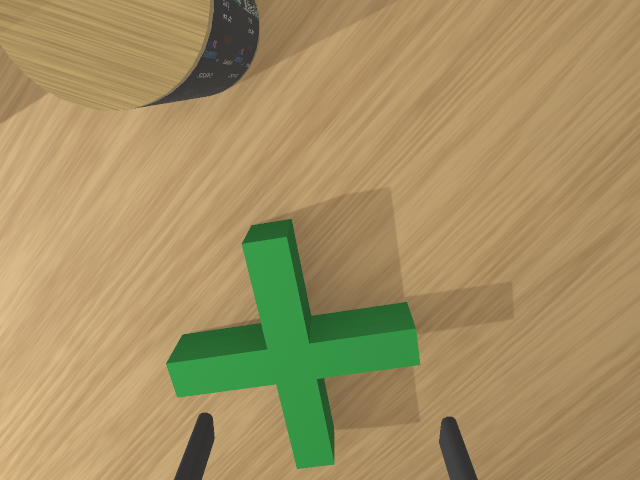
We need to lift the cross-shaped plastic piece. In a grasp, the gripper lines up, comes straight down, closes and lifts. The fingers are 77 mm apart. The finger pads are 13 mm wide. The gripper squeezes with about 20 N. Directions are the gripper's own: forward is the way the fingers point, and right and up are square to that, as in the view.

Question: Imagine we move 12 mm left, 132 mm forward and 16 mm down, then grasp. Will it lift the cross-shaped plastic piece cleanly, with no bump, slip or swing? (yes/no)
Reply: yes

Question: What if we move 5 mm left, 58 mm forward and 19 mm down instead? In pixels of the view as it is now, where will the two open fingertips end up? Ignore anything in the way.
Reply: [236, 370] and [398, 372]

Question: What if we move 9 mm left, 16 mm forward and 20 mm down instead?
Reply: [205, 437] and [402, 440]
